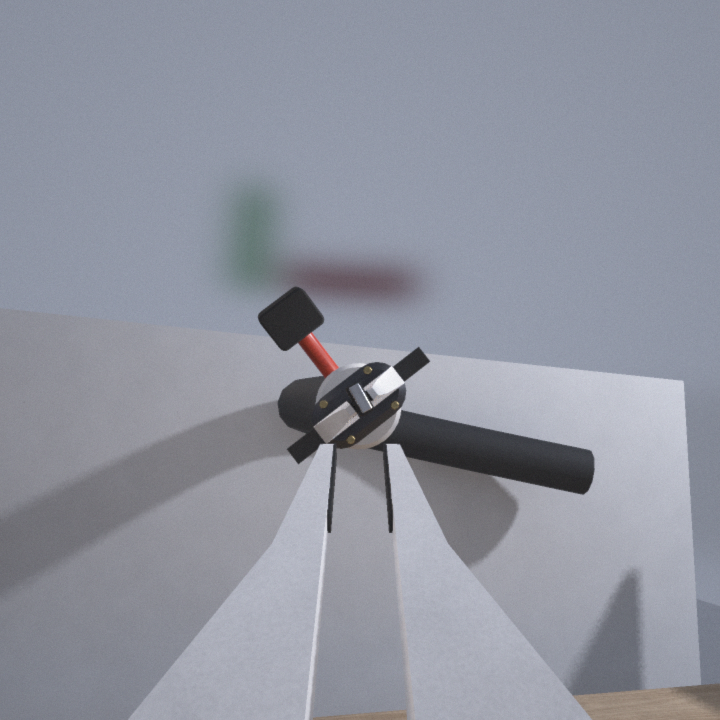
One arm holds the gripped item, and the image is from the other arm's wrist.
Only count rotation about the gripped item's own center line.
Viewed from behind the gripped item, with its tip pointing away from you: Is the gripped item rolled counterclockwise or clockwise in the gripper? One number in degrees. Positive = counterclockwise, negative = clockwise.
8

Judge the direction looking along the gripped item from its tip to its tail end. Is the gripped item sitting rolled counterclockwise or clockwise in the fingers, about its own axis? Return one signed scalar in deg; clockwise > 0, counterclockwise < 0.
8

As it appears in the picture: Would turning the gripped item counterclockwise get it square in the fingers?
yes

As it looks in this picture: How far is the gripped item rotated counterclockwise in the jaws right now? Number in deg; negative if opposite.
-8
